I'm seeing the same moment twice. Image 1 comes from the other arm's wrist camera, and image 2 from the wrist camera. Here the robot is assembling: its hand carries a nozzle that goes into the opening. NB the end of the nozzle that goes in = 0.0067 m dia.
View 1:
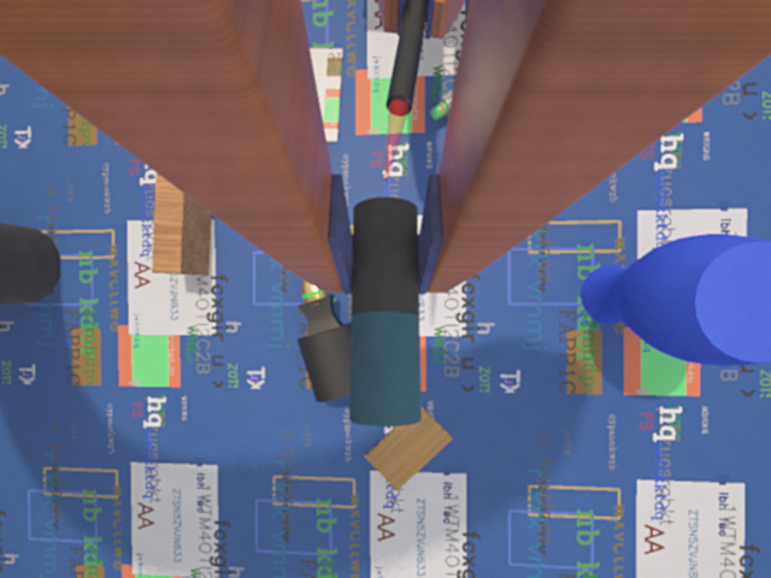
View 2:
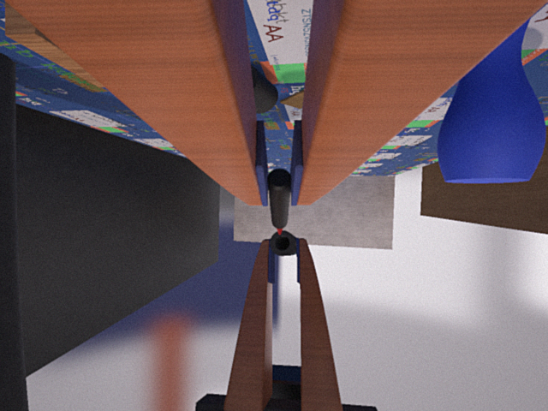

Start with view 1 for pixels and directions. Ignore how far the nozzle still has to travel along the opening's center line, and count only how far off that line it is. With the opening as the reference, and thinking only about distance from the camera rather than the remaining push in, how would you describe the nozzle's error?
Further from the camera than the target
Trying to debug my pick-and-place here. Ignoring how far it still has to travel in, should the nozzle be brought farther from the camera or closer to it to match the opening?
Closer
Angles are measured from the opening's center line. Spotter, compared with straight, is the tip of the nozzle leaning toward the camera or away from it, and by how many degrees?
Toward the camera, 9°
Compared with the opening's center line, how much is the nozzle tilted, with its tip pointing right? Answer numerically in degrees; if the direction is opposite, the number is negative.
-9
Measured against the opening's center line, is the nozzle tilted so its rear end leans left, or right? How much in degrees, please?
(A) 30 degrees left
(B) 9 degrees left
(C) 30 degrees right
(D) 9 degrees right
D
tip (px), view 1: (385, 179)
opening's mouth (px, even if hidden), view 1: (385, 210)
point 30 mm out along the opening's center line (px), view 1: (385, 117)
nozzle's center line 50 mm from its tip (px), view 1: (406, 63)
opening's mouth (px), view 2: (282, 243)
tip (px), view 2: (279, 233)
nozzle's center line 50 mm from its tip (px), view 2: (279, 209)
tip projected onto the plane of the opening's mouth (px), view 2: (282, 235)
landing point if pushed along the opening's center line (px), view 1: (385, 218)
